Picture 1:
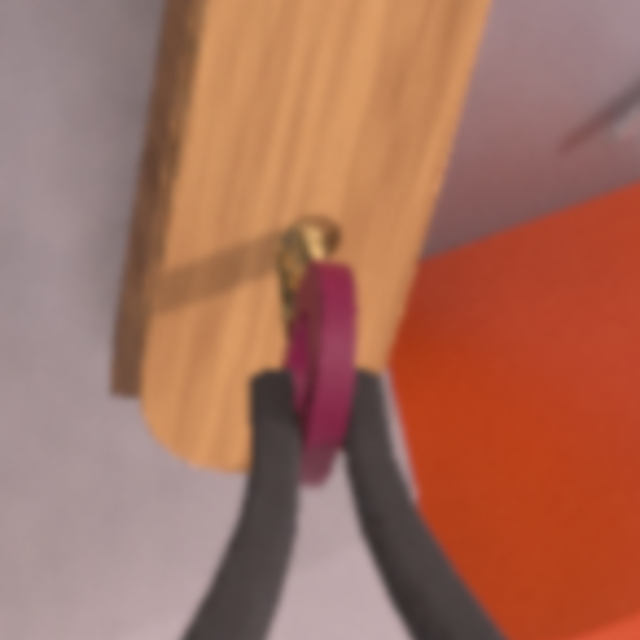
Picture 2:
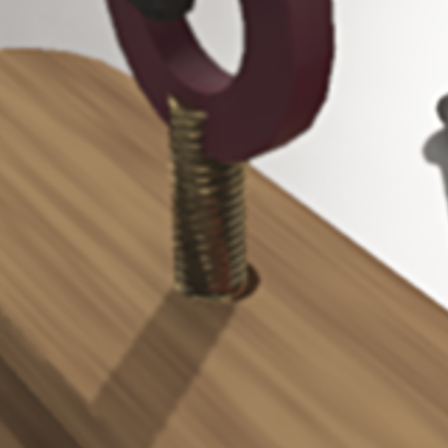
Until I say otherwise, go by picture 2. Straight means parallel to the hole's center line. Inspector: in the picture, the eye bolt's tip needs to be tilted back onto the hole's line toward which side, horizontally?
Left
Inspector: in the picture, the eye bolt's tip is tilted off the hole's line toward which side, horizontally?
Right
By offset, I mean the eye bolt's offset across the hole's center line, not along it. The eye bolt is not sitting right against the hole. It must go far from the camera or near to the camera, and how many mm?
Far from the camera, by 2.1 mm.
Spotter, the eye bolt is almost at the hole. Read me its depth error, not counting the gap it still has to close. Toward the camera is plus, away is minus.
+2.1 mm
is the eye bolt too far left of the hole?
yes
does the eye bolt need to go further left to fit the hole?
no
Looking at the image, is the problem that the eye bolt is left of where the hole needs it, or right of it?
It's left of it.
